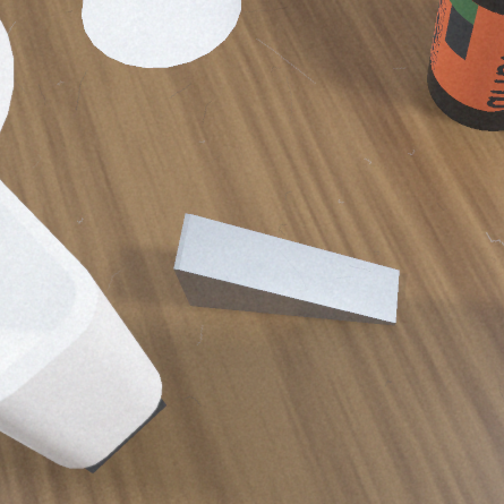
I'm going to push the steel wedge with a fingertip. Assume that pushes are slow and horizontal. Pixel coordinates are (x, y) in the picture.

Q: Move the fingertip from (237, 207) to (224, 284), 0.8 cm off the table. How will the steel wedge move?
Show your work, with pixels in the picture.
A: In the picture, it goes mostly down.
The center of mass is at (264, 274). Projected to the push's height, it's at (265, 279).
The push's line passes left of the center of mass.
Pushing down, left of the center of mass, turns it counterclockwise.
Answer: It slides, and turns counterclockwise by about 35° (seen from above).
